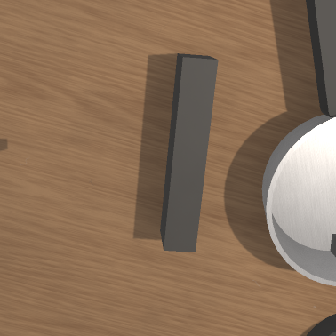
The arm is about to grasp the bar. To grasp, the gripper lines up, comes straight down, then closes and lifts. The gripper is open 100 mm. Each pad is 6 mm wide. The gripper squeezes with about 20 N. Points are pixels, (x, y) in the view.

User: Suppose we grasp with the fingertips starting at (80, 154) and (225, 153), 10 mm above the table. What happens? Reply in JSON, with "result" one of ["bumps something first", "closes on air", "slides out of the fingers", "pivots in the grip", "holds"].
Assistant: {"result": "holds"}
